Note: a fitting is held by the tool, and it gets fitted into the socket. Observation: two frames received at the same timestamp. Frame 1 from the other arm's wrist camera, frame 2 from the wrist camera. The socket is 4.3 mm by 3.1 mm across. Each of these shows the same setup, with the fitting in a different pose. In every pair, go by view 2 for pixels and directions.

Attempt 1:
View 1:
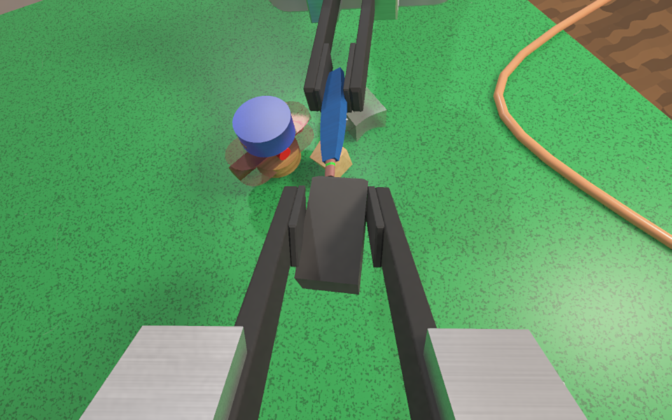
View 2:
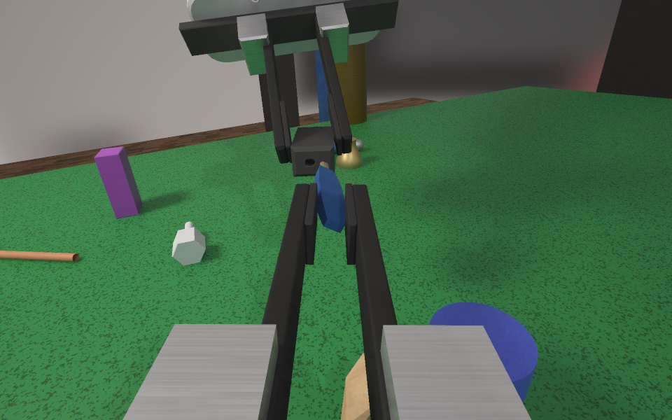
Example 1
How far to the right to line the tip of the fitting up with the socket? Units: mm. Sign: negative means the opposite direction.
-6.1
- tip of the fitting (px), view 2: (324, 164)

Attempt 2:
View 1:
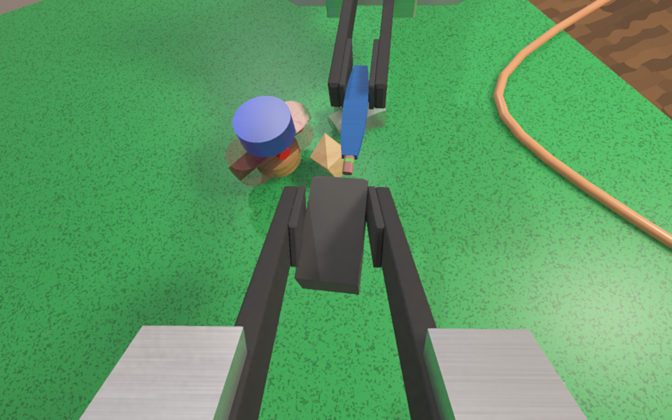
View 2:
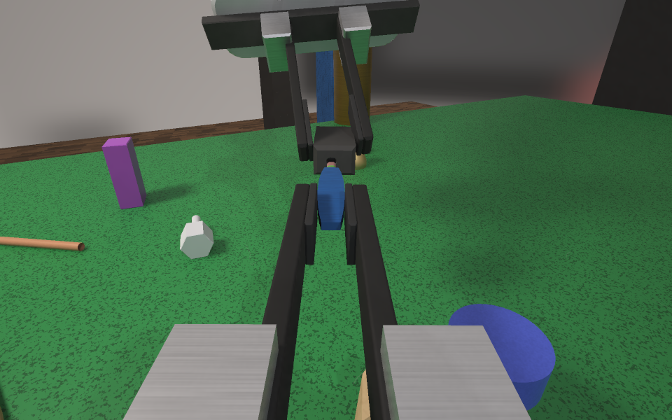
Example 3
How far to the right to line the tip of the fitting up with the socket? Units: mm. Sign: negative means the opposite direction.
0.0
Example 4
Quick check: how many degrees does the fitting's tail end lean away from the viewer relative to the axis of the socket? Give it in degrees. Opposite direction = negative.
0.0
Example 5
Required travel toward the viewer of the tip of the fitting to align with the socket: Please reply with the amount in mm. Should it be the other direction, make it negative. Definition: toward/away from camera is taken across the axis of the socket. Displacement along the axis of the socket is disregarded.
-0.1
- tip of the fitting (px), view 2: (331, 164)

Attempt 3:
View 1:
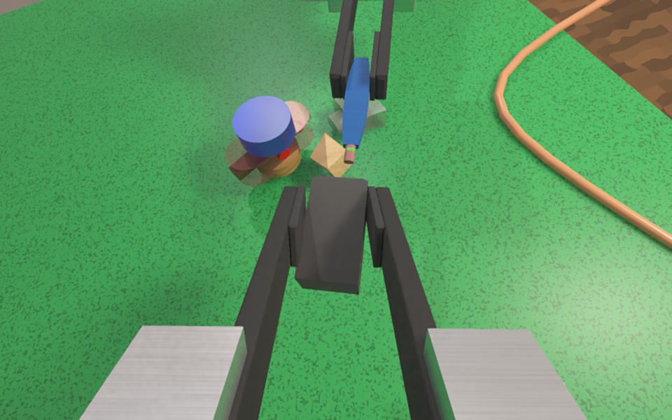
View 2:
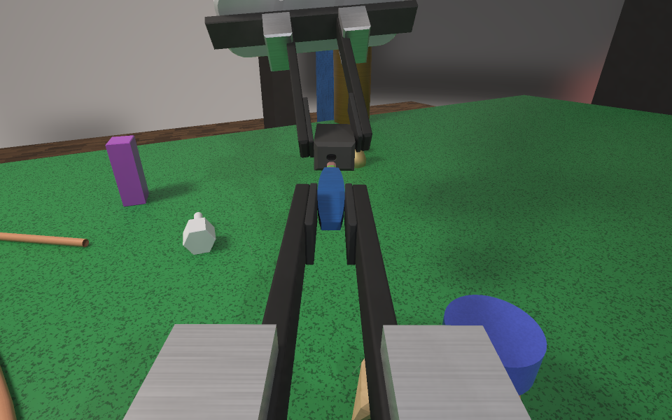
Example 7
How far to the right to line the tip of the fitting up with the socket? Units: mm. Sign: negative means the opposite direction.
0.0
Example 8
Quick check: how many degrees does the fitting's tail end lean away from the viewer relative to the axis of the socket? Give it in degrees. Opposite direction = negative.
0.0
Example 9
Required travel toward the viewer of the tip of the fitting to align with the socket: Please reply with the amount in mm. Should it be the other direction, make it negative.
0.0
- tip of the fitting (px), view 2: (331, 164)
